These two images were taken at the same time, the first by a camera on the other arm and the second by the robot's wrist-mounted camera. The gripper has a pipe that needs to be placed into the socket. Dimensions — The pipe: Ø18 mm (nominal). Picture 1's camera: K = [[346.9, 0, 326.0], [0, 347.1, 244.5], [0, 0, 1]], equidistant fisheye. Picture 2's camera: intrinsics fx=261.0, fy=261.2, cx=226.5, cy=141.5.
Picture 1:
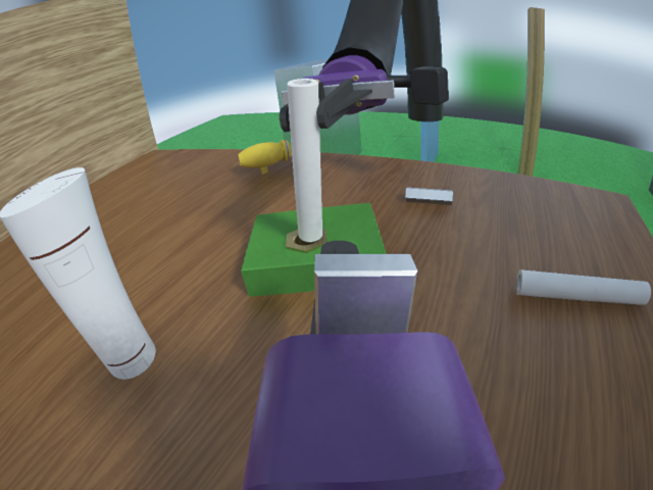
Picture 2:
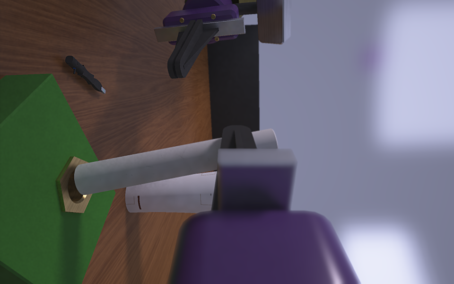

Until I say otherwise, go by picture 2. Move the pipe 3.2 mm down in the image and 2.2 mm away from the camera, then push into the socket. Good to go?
Not yet. Tilt the pipe's rear end 9 degrees down in the image, pivoting on its tip. Then make that move, and guide it straight in.
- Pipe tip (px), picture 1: (310, 233)
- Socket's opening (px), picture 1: (306, 237)
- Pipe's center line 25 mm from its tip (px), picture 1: (308, 206)
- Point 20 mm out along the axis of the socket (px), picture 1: (302, 214)
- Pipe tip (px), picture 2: (83, 179)
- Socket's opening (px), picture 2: (79, 185)
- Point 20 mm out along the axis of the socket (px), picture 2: (112, 184)
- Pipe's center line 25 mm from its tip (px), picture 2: (126, 171)
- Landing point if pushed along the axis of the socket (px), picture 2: (77, 179)
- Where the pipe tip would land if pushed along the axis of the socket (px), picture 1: (311, 238)
